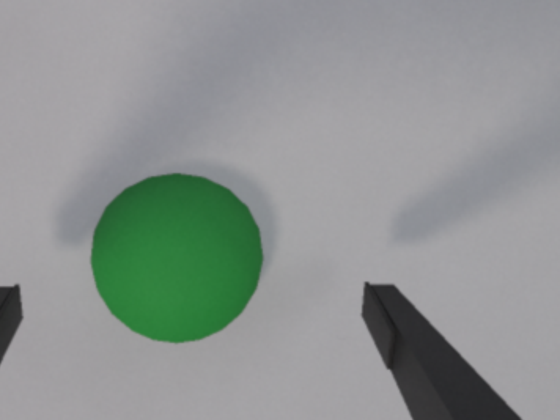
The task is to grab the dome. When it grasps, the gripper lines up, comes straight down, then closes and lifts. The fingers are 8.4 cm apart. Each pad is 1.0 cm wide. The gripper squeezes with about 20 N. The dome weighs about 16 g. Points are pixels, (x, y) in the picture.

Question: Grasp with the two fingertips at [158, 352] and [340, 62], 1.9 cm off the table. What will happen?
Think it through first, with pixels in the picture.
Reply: Way in: clear.
The fingers overlap it by 0.4 cm from their tips.
They meet a corner or a slope.
That's too steep for friction to hold.
Answer: It slips out of the fingers as they lift.
